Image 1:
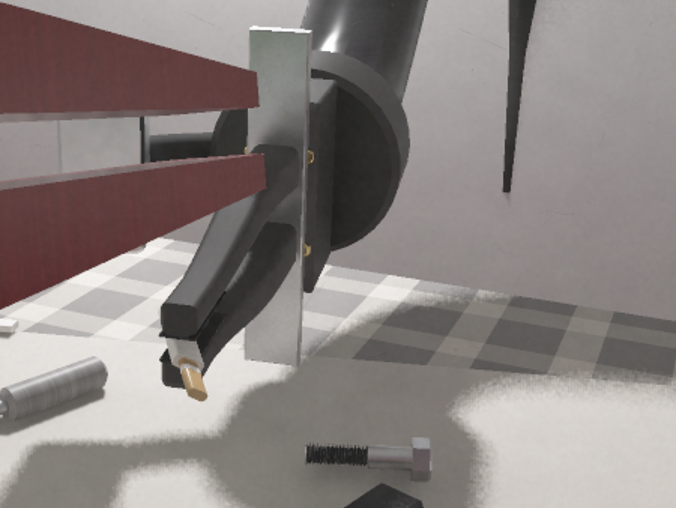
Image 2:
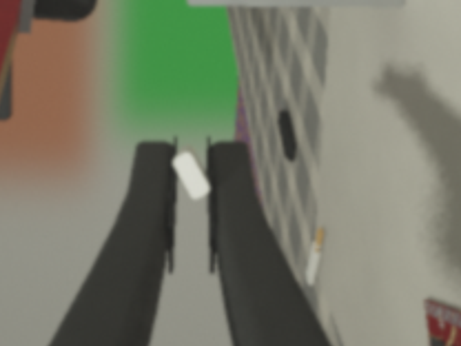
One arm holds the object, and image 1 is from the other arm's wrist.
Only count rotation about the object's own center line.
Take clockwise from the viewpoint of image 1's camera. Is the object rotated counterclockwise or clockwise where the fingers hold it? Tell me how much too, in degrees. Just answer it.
clockwise, 30 degrees

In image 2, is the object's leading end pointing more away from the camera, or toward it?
away

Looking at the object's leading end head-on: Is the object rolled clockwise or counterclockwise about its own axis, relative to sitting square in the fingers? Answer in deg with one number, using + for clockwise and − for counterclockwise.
+30
